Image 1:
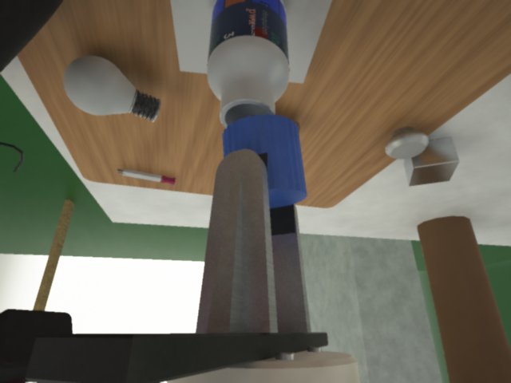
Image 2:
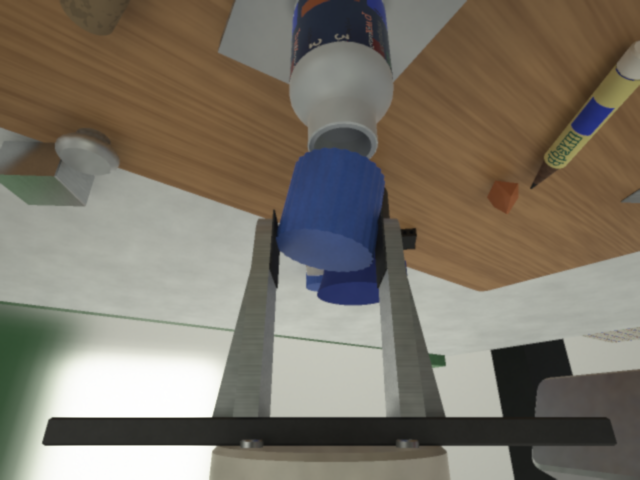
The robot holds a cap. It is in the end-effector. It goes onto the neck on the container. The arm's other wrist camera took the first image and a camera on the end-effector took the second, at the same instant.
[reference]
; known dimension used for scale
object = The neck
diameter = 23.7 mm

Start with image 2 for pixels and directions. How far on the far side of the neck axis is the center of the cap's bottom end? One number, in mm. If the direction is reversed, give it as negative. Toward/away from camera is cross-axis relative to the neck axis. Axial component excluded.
5.4
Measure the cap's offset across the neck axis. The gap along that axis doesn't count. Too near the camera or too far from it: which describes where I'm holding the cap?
Too far from it.
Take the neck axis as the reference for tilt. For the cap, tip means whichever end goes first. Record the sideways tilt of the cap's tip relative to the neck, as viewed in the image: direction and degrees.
Right, 11°
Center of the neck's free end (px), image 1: [247, 119]
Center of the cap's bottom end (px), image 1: [260, 134]
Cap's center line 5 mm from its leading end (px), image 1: [261, 145]
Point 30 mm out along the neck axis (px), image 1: [246, 181]
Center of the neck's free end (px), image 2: [342, 147]
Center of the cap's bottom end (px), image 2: [339, 177]
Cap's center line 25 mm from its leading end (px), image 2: [325, 243]
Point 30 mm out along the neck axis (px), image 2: [344, 226]
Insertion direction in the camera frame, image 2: [0.00, -0.91, 0.42]
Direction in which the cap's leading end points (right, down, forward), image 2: [0.19, -0.90, 0.39]
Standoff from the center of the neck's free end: 8.4 mm
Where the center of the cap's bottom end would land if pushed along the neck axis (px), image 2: [338, 158]
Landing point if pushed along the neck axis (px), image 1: [260, 117]
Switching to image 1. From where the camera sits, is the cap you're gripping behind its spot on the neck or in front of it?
In front
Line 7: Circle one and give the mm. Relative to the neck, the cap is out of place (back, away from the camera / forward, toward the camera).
Forward, toward the camera, 1.2 mm
